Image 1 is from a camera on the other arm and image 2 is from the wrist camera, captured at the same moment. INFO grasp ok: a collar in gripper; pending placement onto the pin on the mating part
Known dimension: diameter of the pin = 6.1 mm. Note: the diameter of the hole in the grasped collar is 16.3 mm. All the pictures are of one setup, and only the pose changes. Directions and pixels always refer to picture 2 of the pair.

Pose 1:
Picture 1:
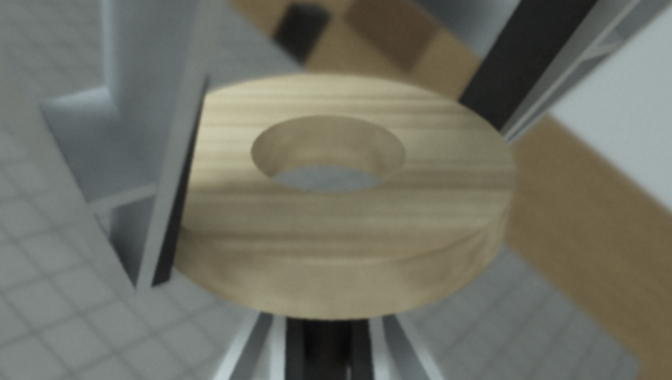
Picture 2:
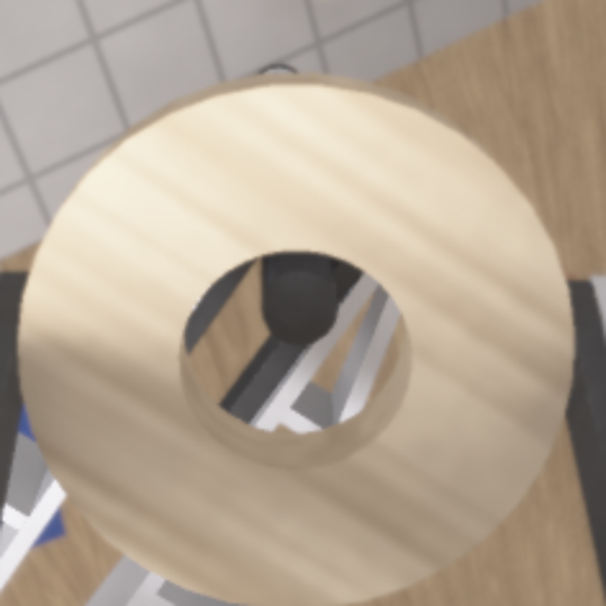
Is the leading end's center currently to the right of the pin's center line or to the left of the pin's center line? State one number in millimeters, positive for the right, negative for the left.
-0.7

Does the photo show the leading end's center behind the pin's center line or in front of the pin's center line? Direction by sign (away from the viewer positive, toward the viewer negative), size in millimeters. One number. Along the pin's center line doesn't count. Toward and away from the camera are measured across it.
-0.2
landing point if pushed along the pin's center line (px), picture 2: (291, 307)

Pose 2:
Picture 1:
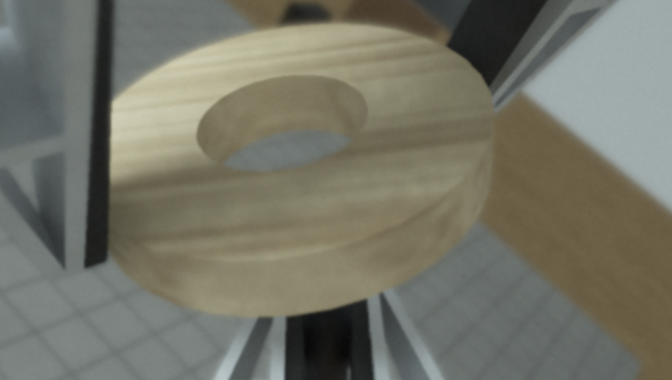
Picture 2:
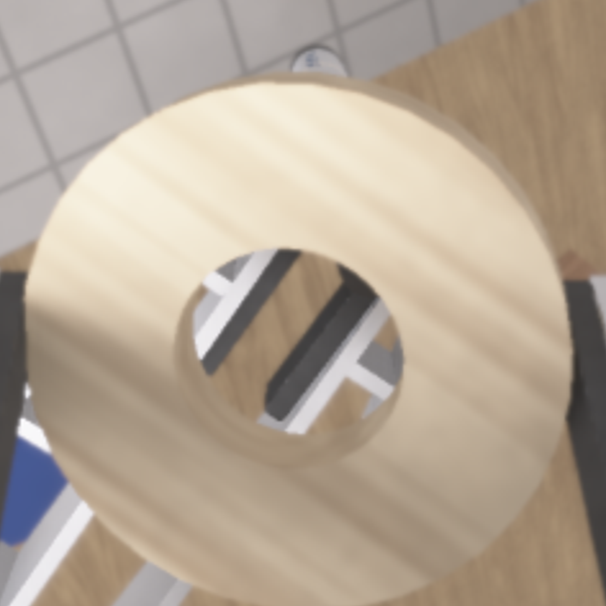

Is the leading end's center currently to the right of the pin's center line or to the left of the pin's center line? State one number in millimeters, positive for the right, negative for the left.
-6.7

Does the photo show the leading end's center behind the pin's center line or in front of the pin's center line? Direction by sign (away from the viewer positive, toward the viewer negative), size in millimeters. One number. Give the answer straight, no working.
0.5
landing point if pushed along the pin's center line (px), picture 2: (295, 283)

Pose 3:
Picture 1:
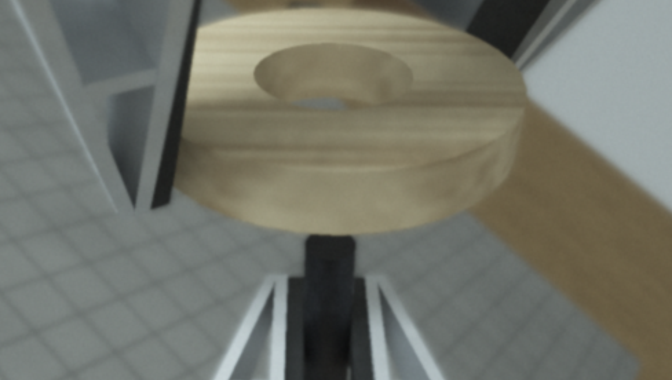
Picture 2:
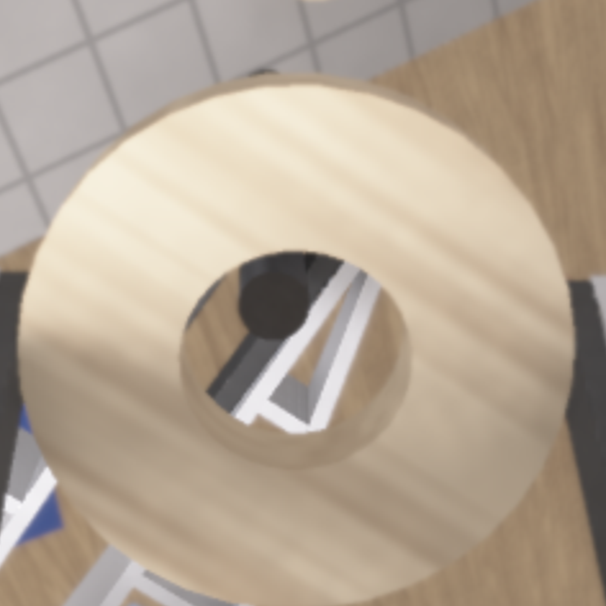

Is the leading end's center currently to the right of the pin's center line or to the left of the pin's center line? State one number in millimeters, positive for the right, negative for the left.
1.4

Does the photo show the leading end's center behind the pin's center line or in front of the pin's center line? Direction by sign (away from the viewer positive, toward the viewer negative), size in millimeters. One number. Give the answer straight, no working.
-2.2
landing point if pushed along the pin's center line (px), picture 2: (289, 280)

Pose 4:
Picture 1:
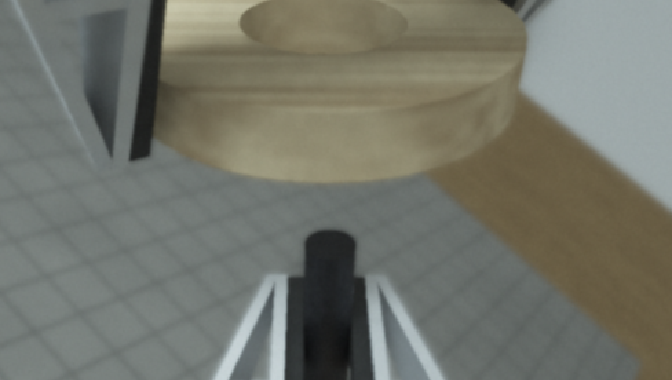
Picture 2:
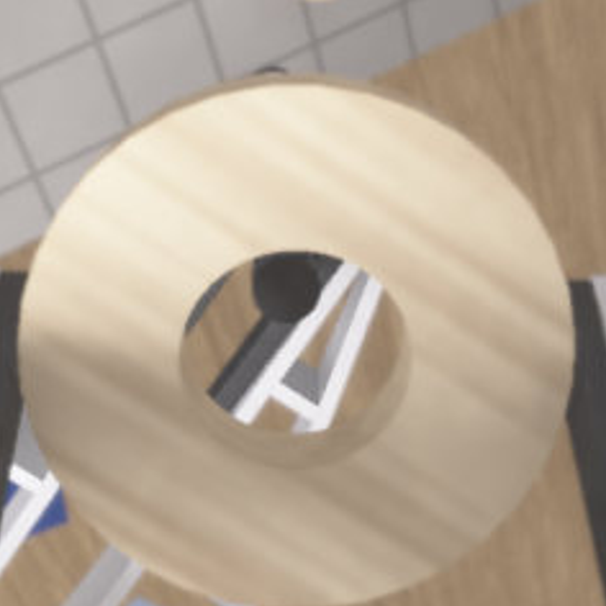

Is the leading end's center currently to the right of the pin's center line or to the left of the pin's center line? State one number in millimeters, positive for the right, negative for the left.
0.3

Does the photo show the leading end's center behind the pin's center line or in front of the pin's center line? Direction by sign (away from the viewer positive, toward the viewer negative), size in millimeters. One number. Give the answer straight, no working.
-2.6
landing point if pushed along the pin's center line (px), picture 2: (287, 262)

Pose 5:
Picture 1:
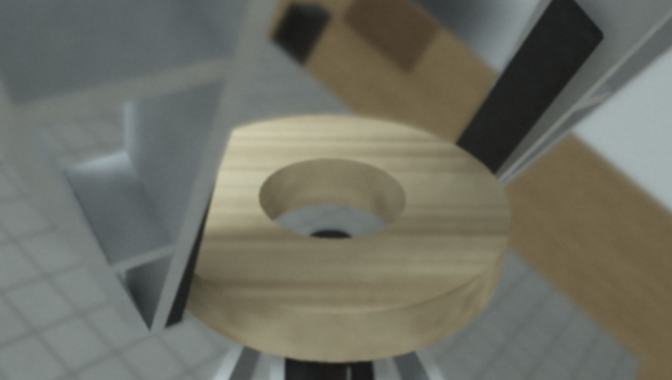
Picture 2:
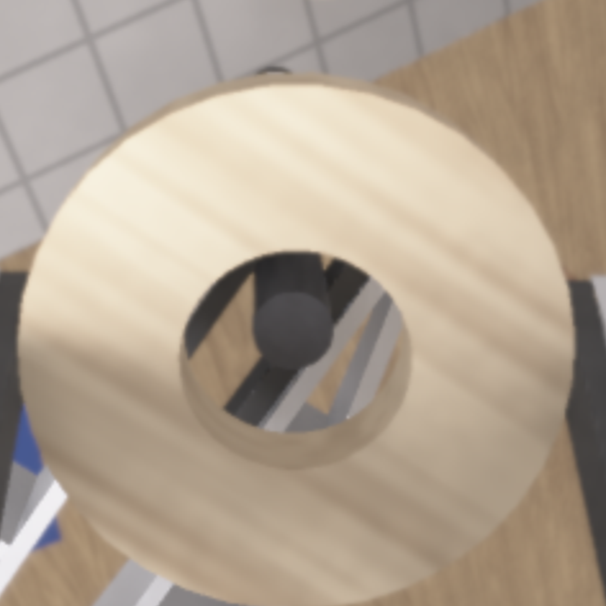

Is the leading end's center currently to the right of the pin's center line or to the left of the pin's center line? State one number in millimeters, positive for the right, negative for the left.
0.0

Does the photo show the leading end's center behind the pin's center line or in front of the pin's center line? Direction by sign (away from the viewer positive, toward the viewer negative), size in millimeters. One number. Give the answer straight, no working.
0.0
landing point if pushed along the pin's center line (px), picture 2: (293, 331)

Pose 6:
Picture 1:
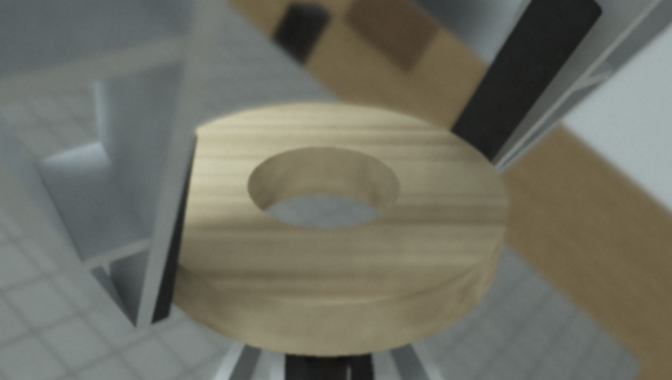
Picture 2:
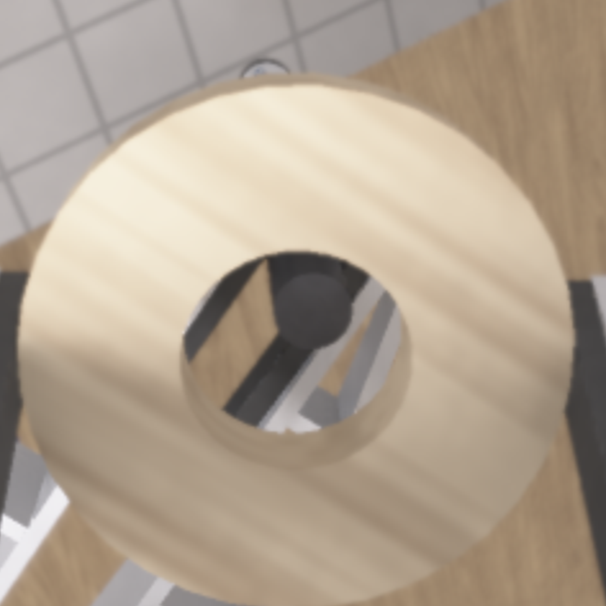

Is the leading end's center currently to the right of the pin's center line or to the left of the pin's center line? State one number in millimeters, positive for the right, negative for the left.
-1.8

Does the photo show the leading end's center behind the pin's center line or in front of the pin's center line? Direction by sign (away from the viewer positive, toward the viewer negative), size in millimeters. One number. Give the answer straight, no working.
0.4
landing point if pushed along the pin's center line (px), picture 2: (290, 320)
